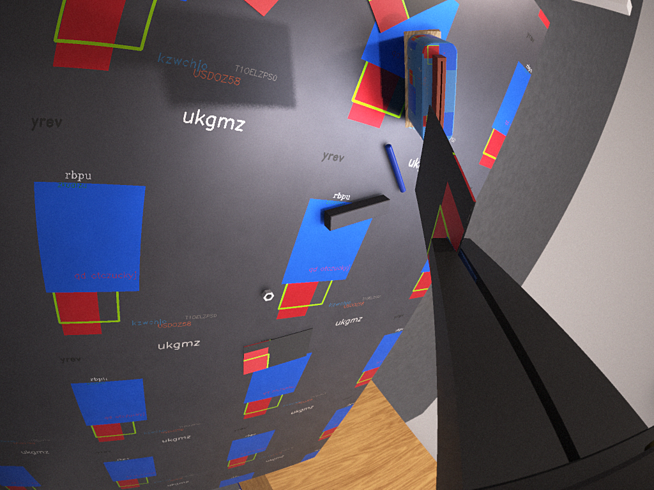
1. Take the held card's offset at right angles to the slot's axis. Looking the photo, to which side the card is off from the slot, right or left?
Left

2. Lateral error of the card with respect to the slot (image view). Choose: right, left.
Left

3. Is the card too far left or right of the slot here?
left

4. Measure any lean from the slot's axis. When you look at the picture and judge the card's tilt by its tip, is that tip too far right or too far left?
The tip is too far right.

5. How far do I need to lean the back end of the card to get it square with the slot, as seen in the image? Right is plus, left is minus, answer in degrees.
8°

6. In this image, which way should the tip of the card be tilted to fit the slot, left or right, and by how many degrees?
Left, 8 degrees

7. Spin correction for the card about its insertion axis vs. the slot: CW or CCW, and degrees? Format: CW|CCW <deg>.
CCW 6

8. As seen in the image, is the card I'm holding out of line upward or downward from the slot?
downward

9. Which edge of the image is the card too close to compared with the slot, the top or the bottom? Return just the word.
bottom

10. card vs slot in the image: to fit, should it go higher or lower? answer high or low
high
